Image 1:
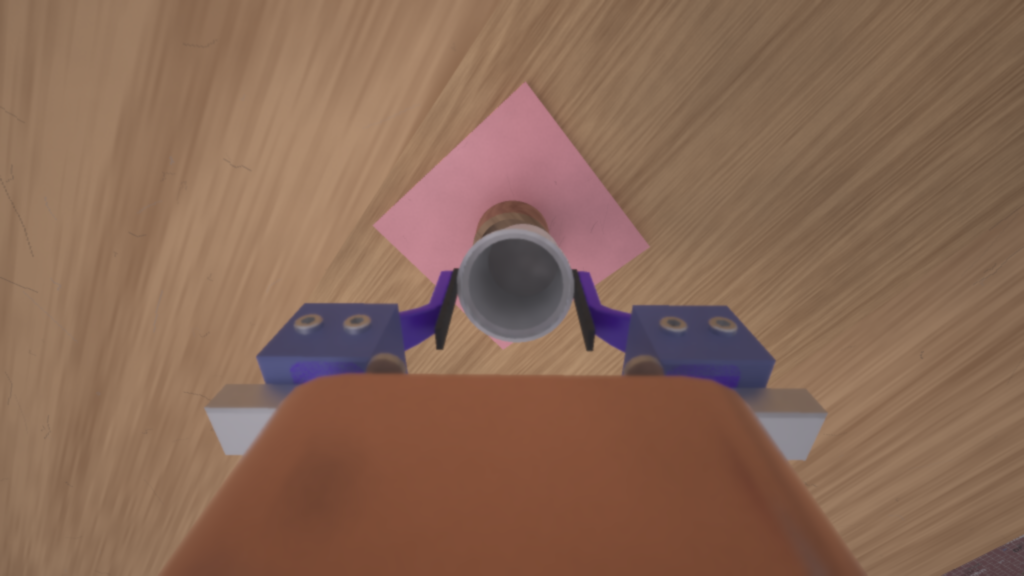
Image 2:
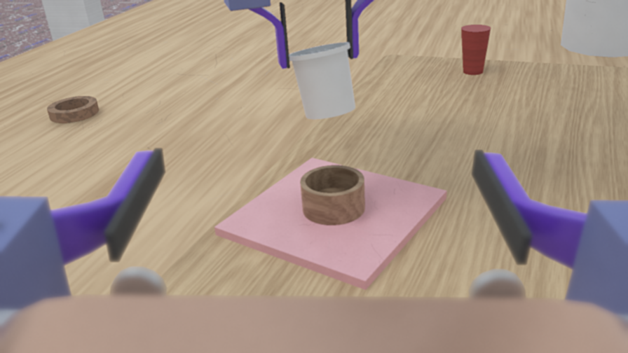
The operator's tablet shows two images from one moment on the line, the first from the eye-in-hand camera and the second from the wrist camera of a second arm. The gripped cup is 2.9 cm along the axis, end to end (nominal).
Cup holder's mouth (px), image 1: (512, 251)
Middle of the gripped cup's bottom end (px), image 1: (523, 262)
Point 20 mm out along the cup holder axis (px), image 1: (511, 273)
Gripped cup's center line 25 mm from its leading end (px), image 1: (516, 283)
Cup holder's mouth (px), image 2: (332, 179)
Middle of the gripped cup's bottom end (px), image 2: (330, 111)
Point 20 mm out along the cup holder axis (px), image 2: (329, 141)
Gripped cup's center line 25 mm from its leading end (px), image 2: (320, 58)
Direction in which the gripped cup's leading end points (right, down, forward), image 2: [0.20, 0.93, 0.30]
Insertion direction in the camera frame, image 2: [0.07, 0.88, 0.47]
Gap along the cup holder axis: 30.7 mm
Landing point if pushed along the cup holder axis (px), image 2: (333, 170)
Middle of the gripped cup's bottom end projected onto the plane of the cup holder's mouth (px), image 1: (522, 228)

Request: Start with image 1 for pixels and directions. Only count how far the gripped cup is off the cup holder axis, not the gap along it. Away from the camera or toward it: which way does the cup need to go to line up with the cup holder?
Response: away

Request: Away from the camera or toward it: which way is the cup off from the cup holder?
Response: toward

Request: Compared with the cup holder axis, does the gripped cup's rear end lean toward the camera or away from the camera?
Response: Toward

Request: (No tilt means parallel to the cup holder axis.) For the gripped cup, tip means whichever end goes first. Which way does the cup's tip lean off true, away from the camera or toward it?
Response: Away

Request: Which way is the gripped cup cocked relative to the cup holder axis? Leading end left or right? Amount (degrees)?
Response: Right, 5°

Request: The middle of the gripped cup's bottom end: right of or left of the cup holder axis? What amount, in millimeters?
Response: Right, 3.7 mm

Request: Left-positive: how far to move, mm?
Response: 3.7 mm

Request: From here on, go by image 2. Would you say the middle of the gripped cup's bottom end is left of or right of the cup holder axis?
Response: Right

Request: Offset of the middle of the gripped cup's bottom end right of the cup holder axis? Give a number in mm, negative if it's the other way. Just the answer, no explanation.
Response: 1.1
